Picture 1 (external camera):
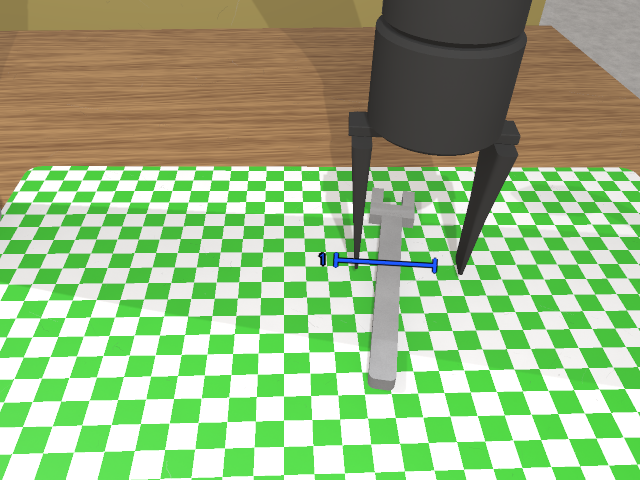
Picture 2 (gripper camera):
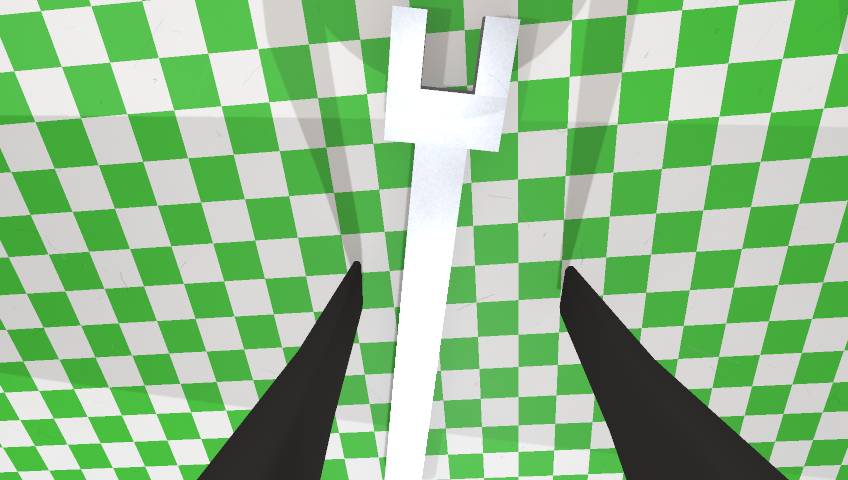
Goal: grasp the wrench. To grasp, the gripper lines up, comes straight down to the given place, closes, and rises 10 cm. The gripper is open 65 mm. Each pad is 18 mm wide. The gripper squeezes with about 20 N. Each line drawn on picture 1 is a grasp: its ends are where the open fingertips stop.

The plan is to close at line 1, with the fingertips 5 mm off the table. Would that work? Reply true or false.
true
